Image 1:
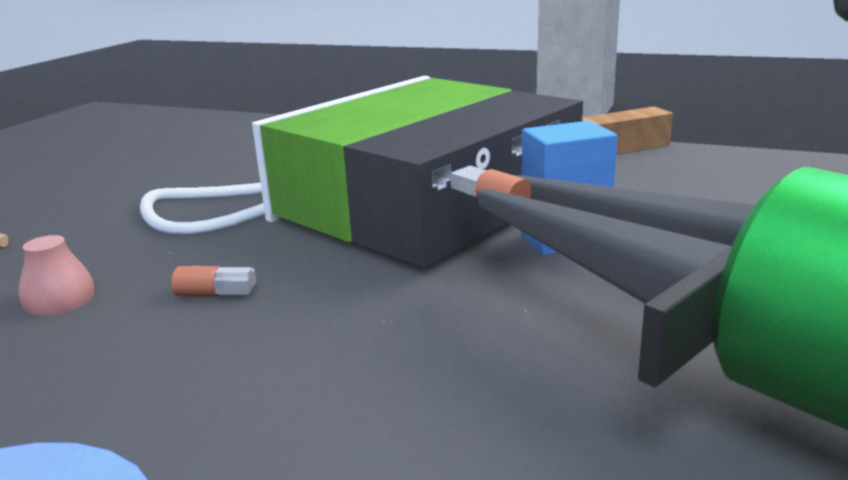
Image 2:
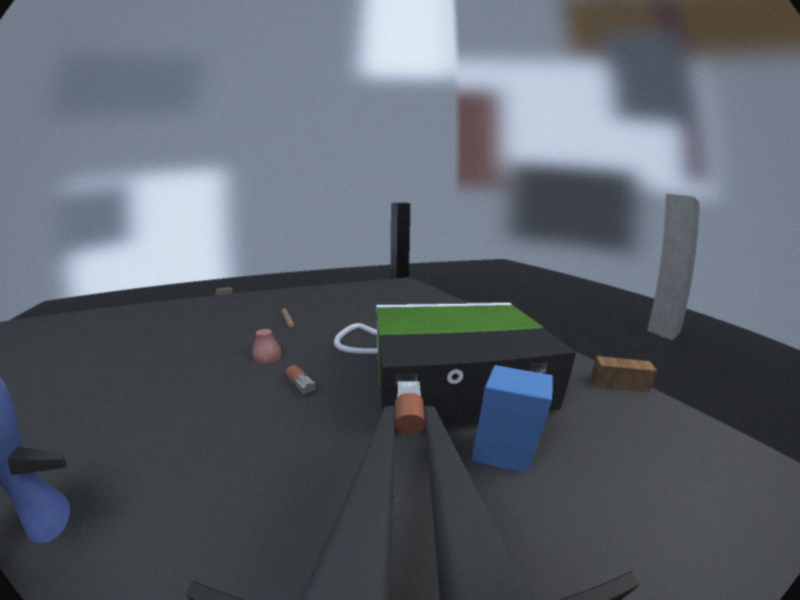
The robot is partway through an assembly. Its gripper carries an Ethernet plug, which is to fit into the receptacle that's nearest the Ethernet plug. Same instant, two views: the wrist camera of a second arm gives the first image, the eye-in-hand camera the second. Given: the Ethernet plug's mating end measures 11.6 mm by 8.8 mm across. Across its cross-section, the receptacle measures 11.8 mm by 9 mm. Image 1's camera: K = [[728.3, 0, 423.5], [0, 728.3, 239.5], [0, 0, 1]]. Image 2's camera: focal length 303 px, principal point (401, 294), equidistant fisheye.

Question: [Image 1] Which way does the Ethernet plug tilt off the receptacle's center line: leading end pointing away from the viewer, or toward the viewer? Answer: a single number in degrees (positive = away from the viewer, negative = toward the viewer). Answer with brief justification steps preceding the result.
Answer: If it were straight, the Ethernet plug would be seen about 53° from end-on
It's seen about 48° from end-on
Its rear end leans 53 - 48 = 5° toward the viewer, so its leading end points away from the viewer
So: 5

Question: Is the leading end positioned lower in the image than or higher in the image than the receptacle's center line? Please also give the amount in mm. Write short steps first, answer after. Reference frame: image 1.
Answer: Leading end at (460, 176), receptacle at (441, 175)
Gap along the axis ≈ 10.9 mm
Pushed straight in, it lands at (441, 171)
Its miss has a component of 3.9 px toward the top of the picture
Scale that way ≈ 2.3 px/mm
Offset = 3.9 / 2.3 = 1.7 mm
So: higher, 1.7 mm

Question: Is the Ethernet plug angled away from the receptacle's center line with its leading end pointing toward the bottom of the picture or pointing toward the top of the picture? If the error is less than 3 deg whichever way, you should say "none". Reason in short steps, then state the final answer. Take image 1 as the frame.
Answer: Leading end at (460, 176)
30 mm back along its center line: (513, 193)
If it were straight, that would be at (518, 190)
The difference has a component of 3.4 px toward the bottom of the picture
At about 2.52 px/mm, that's 3.4 / 2.52 = 1.3 mm
Its rear end leans asin(1.3 / 30) = 2° that way, so its leading end points toward the top of the picture
So: none

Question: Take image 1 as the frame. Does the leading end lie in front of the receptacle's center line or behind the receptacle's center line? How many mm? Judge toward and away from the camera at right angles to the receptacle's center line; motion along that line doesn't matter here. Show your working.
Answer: Image 1: leading end at (460, 176), receptacle at (441, 175)
Image 2: leading end at (408, 386), receptacle at (406, 379)
Let g be the gap along the axis, d the offset away from image 1's camera, and s the offset downward in image 1
s ≈ -1.7 mm
In image 1 it looks 7.8 mm out along the axis: 0.78 g + 0.62 d = 7.8
In image 2 it looks 0.1 mm across the axis (right is positive): 0.8 d - 0.6 s = 0.1
Solving: g = 10.9 mm, d = -1.2 mm
So: in front, 1.2 mm

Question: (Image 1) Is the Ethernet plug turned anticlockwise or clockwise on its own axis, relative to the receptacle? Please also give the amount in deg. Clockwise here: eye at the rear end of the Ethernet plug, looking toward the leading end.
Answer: anticlockwise, 1 deg
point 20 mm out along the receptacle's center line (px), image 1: (477, 184)
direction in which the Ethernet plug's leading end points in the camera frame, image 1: [-0.67, -0.28, 0.69]
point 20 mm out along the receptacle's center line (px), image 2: (411, 398)
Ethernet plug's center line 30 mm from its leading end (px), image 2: (409, 420)
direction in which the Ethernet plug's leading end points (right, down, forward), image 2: [0.00, -0.26, 0.96]
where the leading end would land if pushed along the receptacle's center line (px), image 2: (406, 376)

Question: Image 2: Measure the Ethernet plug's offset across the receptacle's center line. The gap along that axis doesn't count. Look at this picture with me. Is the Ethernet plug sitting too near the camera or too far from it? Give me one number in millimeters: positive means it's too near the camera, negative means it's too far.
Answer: +2.0 mm

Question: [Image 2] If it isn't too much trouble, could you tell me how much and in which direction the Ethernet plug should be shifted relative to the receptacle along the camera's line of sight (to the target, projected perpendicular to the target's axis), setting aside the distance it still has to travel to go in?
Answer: 2.0 mm away from the camera
